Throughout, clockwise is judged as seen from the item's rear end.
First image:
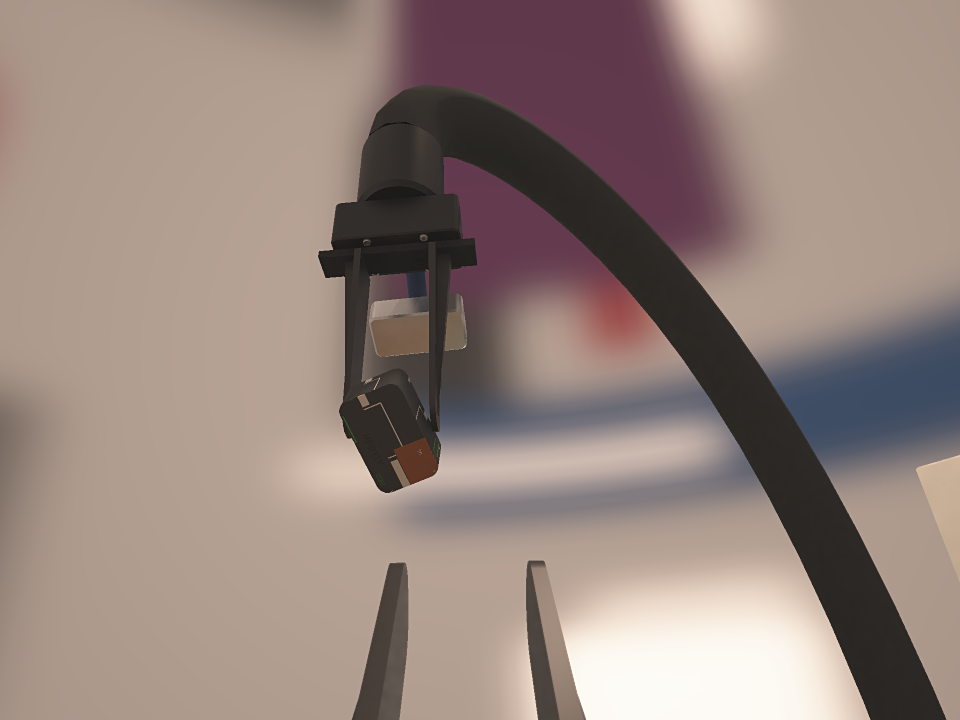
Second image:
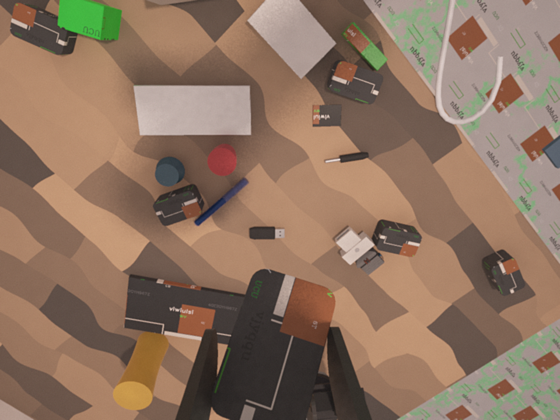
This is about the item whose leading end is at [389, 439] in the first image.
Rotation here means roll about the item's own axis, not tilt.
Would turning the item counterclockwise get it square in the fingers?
yes
